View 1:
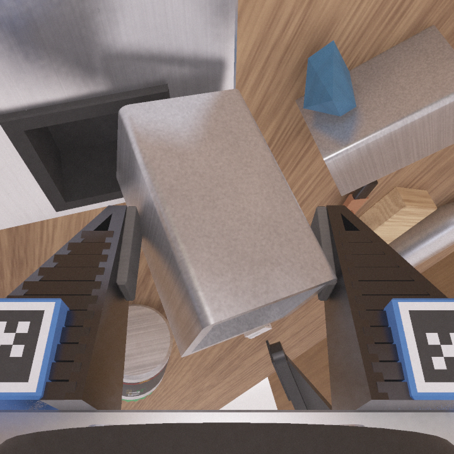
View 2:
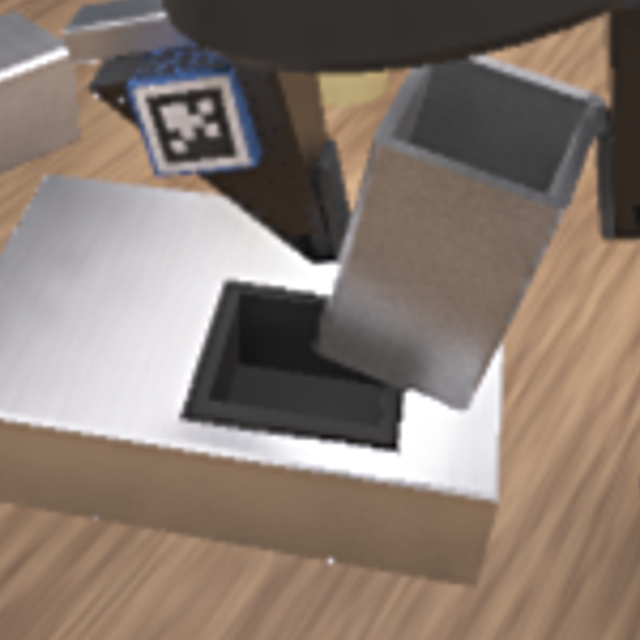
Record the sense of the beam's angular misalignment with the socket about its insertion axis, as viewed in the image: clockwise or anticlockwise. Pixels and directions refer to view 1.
clockwise
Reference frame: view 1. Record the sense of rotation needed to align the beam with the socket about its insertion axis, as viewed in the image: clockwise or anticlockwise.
anticlockwise
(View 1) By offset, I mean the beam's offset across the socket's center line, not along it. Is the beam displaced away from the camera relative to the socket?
No
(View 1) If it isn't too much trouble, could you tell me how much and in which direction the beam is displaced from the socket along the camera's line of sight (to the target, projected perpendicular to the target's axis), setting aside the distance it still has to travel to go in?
8.1 mm toward the camera
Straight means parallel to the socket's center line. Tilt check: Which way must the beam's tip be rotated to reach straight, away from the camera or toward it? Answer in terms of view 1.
The tip must be rotated 7° away from the camera.
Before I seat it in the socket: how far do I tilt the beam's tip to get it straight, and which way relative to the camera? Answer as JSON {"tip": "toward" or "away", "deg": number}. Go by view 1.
{"tip": "away", "deg": 7}
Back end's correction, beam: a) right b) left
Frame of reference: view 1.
b
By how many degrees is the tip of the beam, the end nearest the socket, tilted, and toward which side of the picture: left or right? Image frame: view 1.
8° to the left
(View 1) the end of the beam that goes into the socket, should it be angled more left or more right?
right
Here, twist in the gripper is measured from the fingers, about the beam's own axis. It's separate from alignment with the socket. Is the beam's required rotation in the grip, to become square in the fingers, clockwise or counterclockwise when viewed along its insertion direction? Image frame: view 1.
Counterclockwise
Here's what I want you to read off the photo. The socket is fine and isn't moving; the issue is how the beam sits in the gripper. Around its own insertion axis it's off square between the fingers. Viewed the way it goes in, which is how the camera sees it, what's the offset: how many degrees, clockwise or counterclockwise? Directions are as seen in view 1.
15 degrees clockwise
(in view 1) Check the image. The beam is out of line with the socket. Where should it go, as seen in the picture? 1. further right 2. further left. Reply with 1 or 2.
2
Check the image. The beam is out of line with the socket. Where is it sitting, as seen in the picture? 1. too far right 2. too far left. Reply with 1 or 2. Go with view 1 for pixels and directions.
1
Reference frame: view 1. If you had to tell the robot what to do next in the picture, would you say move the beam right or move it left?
I'd say move it left.
